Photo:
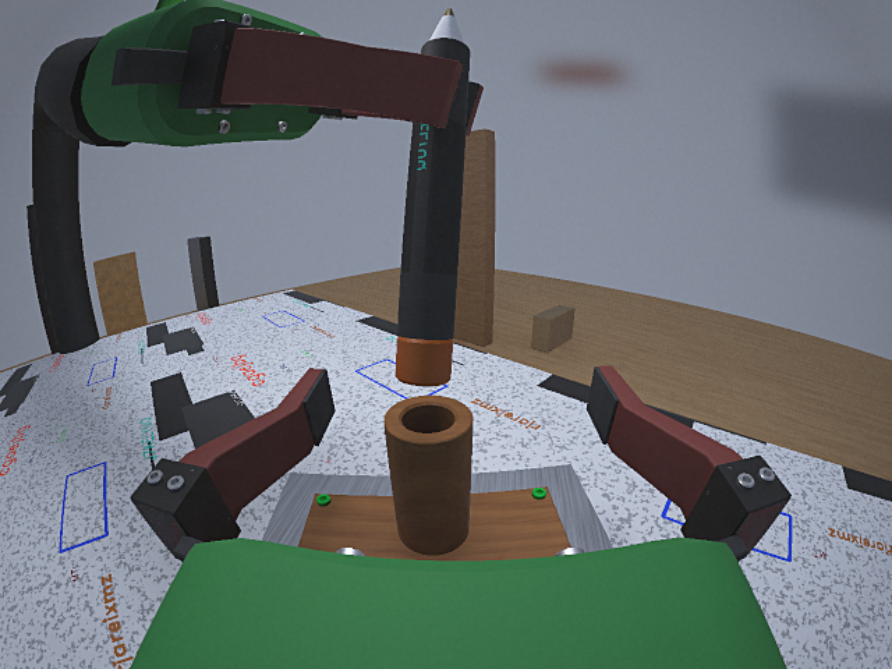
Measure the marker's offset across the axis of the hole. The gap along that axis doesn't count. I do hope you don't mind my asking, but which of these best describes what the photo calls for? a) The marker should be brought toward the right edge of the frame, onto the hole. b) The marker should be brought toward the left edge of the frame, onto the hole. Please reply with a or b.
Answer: a
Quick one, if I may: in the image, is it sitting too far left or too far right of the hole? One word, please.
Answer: left
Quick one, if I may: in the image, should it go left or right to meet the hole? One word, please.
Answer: right
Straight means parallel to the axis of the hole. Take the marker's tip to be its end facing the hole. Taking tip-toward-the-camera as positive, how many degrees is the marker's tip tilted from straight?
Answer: 14 degrees
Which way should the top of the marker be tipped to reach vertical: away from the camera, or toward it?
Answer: toward
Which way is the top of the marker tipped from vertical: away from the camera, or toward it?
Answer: away
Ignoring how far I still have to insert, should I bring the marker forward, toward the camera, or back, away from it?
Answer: I should bring it back.
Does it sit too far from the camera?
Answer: No.
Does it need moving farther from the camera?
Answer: Yes.
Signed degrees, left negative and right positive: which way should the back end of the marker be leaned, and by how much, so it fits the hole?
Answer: -5°
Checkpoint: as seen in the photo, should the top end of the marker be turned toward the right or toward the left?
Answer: left
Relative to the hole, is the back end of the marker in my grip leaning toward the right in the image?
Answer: Yes
